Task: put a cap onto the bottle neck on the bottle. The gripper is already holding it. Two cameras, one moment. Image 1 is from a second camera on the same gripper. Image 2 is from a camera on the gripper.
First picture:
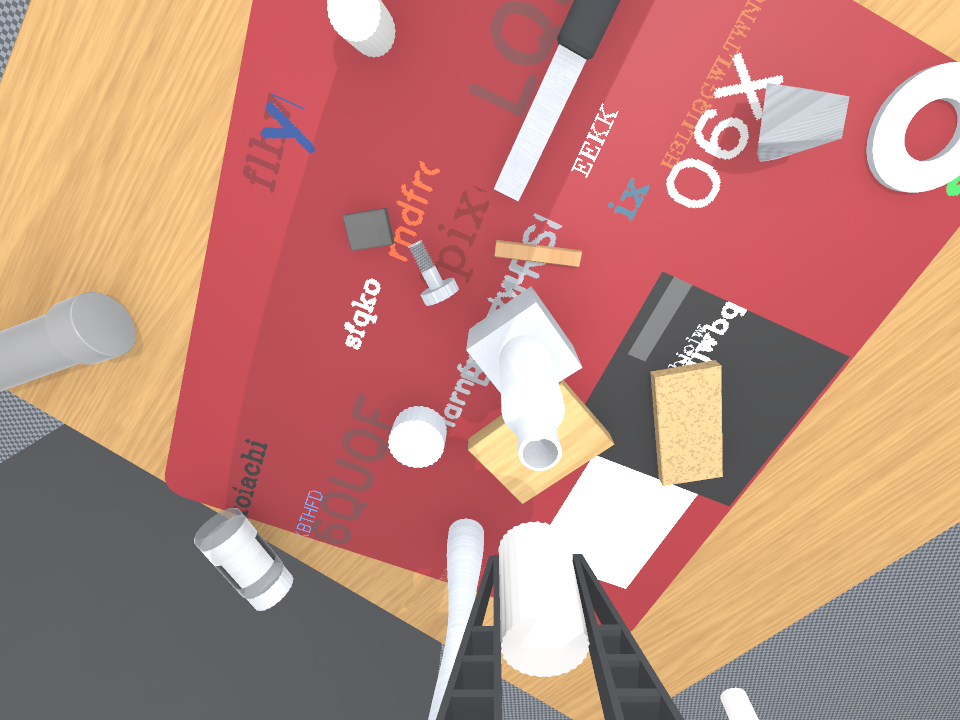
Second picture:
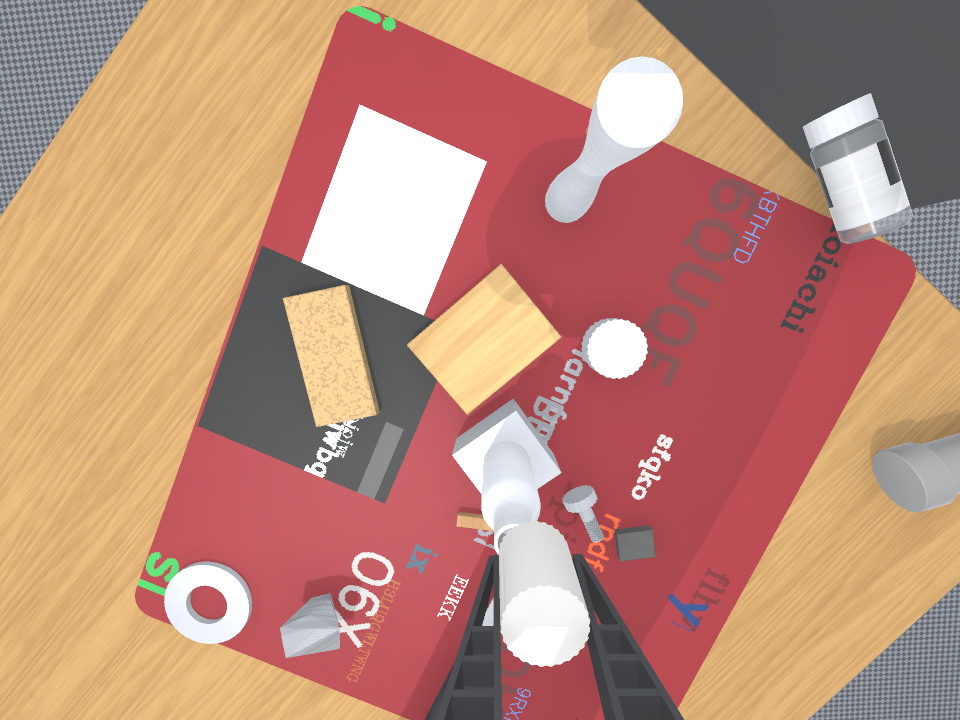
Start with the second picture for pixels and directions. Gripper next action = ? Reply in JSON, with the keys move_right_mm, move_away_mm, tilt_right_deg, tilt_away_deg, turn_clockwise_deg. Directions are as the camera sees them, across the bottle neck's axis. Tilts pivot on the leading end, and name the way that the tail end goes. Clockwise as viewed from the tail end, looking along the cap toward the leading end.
{"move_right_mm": -5.7, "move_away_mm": 12.2, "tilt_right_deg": 0, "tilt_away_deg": -1, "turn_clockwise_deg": 0}
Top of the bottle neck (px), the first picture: (540, 453)
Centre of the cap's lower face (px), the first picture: (533, 549)
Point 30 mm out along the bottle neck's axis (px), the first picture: (550, 515)
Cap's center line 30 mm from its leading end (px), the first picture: (544, 647)
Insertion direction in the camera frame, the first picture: [0.02, -0.40, 0.92]
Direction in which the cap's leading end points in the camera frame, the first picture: [0.02, -0.38, 0.92]
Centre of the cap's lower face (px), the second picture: (533, 554)
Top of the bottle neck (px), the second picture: (514, 543)
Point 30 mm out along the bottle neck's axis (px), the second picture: (519, 595)
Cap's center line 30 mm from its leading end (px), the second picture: (545, 626)
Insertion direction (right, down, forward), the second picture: [0.02, -0.13, 0.99]
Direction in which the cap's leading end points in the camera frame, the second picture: [0.02, -0.15, 0.99]
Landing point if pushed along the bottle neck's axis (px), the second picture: (526, 509)
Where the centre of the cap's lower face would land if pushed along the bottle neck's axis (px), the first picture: (526, 484)
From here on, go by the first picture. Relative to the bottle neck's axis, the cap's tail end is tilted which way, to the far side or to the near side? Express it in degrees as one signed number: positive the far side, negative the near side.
-1
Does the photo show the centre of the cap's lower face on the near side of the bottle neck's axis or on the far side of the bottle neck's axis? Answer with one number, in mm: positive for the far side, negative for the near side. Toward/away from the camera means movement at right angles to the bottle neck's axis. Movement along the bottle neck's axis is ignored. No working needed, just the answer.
12.1
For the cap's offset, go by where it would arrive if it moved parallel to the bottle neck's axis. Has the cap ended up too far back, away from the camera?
Yes
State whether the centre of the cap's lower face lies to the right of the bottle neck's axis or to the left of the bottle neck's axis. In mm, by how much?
Left, 5.9 mm
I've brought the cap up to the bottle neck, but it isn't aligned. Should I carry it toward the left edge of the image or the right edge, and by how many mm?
The right edge, 5.9 mm
